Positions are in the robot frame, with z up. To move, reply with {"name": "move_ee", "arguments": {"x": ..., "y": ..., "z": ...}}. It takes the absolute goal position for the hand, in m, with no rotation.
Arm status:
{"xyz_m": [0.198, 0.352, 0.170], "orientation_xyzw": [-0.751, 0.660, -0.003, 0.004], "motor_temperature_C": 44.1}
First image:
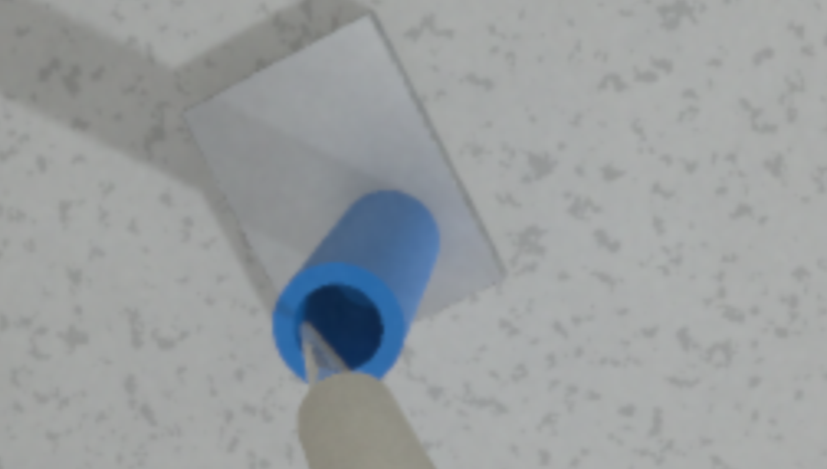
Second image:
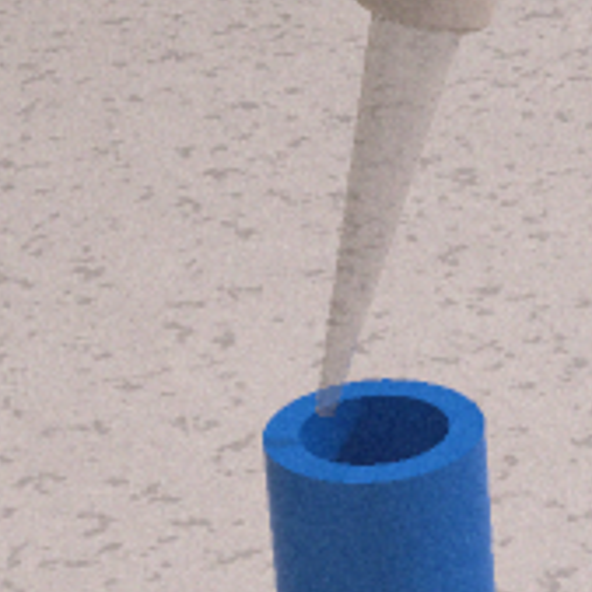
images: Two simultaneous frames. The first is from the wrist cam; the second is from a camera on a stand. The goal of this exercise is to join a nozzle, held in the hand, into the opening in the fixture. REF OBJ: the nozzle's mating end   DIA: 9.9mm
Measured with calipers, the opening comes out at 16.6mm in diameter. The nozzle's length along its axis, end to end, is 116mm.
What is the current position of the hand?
[0.198, 0.352, 0.170]
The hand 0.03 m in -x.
{"name": "move_ee", "arguments": {"x": 0.168, "y": 0.352, "z": 0.170}}
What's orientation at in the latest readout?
[-0.751, 0.660, -0.003, 0.004]
